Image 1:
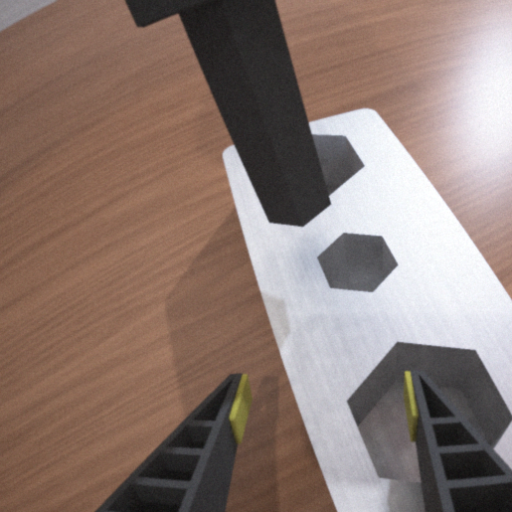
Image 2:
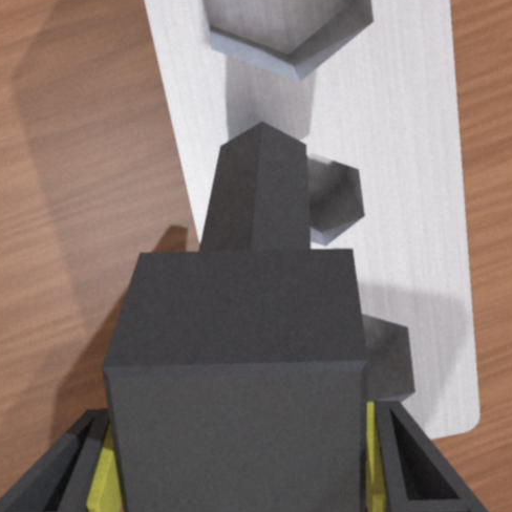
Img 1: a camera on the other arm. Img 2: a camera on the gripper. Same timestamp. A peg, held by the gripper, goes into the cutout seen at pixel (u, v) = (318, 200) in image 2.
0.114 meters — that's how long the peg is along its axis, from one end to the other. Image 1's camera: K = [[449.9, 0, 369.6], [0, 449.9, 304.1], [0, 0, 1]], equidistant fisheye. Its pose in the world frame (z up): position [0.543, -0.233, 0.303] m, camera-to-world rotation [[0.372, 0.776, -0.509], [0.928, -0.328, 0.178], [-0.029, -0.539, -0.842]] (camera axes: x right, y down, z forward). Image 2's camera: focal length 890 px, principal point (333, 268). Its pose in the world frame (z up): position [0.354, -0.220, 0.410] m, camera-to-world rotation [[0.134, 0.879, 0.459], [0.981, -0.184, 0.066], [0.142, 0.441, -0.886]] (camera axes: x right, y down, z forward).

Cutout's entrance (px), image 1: (357, 260)
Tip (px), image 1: (297, 200)
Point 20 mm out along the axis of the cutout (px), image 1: (354, 221)
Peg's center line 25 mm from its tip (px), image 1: (277, 145)
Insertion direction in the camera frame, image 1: [0.03, 0.54, 0.84]
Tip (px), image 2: (264, 168)
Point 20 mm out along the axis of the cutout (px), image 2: (328, 229)
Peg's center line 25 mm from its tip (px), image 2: (261, 209)
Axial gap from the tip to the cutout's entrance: 17.9 mm
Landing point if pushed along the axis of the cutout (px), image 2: (259, 145)
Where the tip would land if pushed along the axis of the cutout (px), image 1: (304, 235)
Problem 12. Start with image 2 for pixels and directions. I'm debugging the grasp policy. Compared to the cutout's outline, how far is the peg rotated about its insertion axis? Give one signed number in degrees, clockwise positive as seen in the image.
7°
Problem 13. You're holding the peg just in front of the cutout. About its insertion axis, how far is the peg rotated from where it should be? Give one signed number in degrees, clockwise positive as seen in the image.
+7°
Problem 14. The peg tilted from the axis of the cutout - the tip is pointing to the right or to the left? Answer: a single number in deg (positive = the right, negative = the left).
+6
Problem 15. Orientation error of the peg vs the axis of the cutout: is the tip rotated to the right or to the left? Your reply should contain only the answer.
Right
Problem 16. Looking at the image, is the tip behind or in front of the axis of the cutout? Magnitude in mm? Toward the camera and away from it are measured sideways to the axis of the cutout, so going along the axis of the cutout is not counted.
20.2 mm in front
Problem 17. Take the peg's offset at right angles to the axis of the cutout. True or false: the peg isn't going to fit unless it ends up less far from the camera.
False
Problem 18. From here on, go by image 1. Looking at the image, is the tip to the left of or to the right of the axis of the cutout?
Left
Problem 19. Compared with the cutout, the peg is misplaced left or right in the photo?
Left
